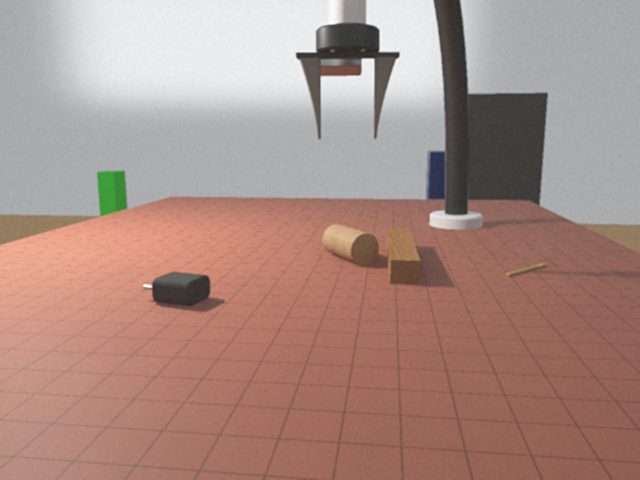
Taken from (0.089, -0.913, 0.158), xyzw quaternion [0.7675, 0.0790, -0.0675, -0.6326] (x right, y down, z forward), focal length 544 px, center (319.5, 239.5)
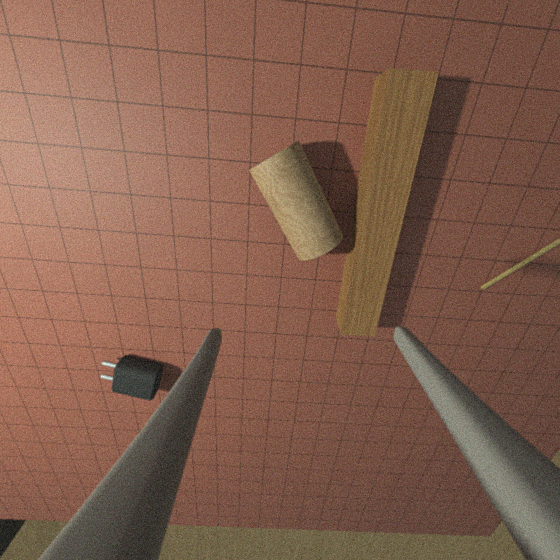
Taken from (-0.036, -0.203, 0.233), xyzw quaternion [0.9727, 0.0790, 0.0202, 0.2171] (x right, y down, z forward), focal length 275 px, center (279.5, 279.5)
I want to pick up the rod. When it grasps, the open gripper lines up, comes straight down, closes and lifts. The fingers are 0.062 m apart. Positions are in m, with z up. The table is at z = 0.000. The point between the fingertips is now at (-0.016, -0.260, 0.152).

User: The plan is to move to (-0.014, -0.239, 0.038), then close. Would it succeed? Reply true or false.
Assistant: false

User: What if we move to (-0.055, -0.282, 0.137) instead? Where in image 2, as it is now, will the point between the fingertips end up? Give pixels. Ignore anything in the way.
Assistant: (204, 341)

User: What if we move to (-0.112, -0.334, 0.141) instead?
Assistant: (79, 418)
